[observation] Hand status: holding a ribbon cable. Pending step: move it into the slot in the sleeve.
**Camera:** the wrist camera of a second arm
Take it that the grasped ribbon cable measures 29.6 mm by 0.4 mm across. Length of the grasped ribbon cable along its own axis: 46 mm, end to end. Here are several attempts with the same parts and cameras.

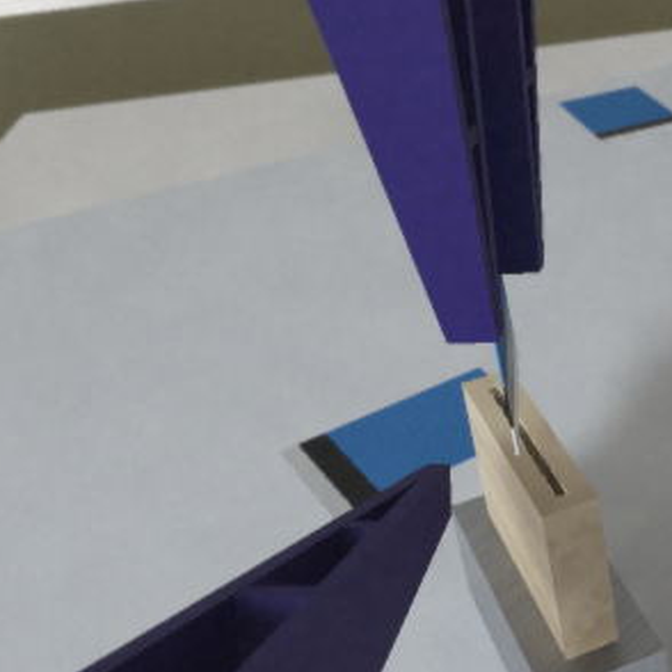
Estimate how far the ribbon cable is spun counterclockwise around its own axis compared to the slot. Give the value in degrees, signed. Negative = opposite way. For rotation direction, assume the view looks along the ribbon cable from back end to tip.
-17
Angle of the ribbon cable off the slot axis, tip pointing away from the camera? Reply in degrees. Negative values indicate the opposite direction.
-4
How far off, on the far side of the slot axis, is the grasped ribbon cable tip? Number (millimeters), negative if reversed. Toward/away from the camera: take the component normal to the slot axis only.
3.0
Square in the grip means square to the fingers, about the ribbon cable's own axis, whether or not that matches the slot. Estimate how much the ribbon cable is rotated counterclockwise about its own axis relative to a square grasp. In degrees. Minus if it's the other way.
15
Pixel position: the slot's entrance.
(524, 436)

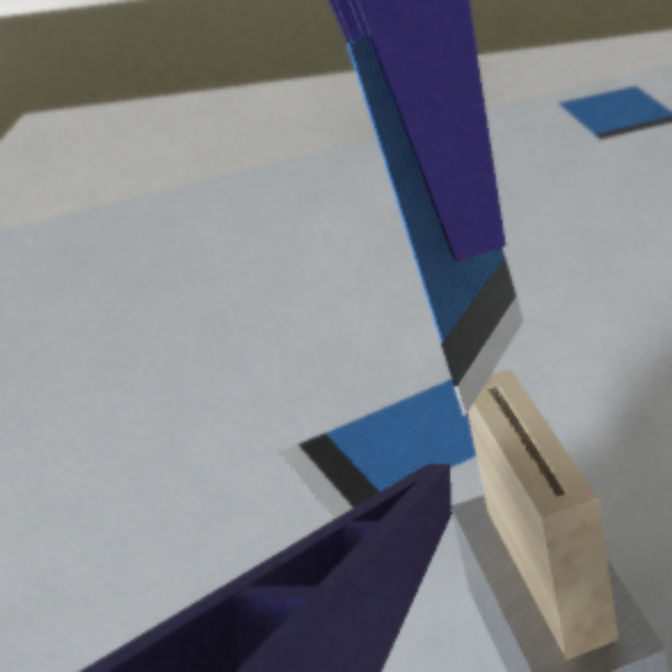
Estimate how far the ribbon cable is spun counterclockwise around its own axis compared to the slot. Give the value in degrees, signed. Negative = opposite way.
-31
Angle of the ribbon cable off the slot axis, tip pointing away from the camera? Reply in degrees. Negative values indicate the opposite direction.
-9
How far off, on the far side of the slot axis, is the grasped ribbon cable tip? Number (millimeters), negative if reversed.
-0.4
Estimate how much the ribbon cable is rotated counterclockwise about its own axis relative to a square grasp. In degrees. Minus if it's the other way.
-31
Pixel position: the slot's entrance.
(524, 436)

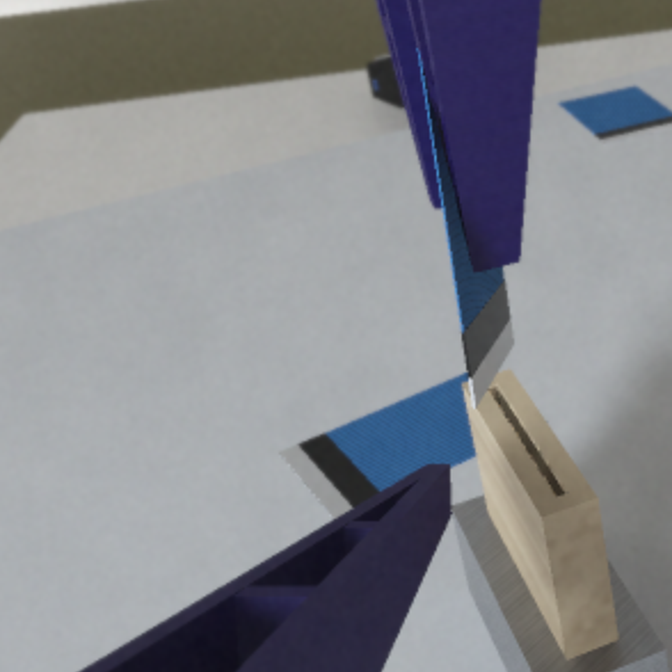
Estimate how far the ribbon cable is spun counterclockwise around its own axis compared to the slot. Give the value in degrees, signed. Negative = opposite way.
-25
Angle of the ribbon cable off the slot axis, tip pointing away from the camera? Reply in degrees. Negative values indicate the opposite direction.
-15
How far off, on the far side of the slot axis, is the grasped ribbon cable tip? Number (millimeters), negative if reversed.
2.3
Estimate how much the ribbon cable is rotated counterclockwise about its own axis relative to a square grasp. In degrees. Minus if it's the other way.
-27
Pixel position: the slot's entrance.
(524, 436)

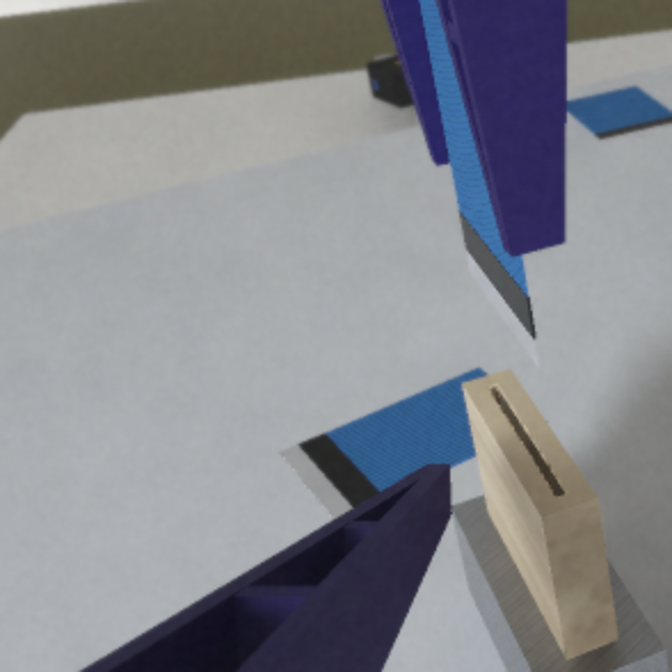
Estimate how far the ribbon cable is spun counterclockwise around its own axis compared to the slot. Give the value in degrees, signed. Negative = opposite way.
0
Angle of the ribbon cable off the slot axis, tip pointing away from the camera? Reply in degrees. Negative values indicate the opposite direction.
0
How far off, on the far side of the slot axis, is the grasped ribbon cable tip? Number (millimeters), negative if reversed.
0.0
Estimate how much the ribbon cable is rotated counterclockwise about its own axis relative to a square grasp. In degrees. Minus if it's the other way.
0
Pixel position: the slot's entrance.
(524, 436)

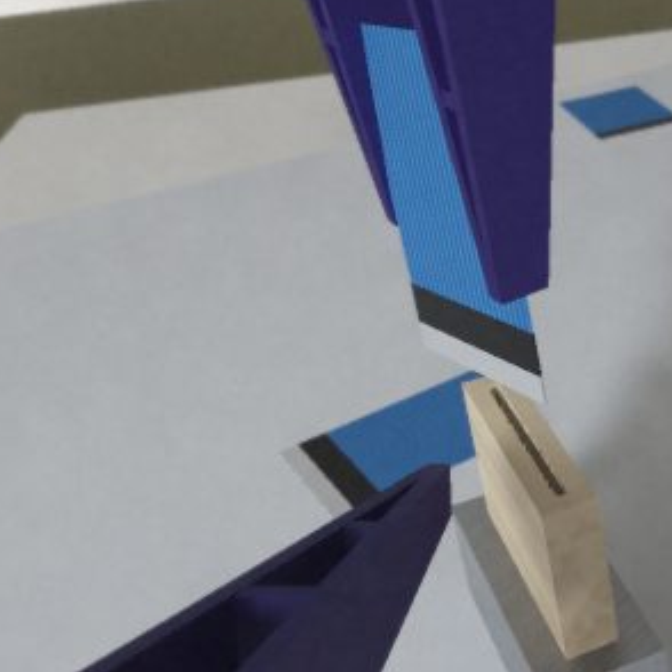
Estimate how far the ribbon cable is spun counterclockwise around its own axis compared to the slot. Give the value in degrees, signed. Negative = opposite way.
17
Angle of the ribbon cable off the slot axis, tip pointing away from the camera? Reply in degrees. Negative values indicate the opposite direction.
-6
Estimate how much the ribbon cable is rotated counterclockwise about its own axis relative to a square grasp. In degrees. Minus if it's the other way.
7
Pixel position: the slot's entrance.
(524, 436)

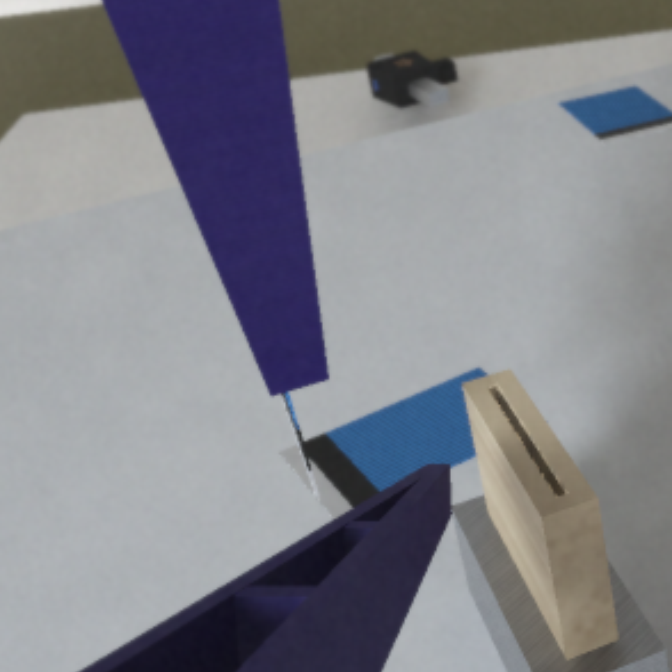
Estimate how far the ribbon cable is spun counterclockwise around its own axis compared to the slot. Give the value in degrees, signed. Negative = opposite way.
1
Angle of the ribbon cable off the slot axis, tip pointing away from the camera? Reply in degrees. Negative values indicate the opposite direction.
0
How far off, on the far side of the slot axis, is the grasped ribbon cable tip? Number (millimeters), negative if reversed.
-0.5
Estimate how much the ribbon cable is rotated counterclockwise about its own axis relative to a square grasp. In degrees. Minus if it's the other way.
0
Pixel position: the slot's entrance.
(524, 436)

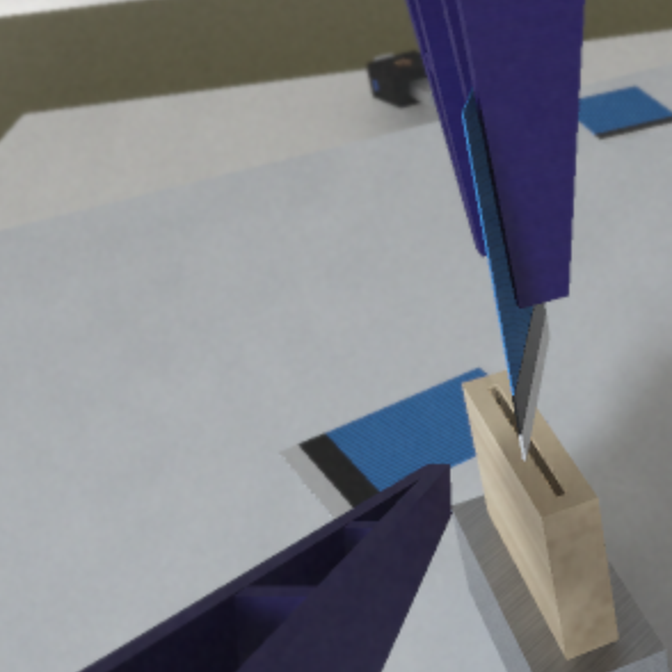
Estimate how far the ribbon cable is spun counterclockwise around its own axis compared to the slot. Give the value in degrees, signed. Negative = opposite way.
-25
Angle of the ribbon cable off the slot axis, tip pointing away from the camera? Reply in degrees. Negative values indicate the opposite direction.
1
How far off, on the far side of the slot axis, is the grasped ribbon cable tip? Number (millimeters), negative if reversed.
-2.3
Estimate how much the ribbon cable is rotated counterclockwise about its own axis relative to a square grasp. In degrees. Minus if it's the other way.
-25
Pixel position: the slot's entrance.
(524, 436)

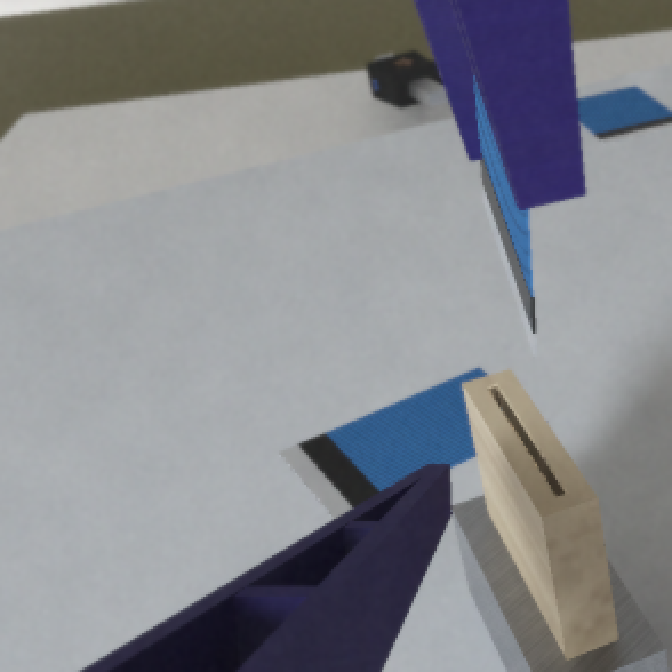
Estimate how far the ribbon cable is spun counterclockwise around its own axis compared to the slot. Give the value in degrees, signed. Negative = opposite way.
-7
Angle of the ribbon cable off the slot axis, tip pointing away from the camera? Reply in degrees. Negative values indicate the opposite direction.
16
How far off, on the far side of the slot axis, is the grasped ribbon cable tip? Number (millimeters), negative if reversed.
-2.7
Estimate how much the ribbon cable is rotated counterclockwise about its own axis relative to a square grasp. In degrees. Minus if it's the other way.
1
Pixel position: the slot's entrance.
(524, 436)
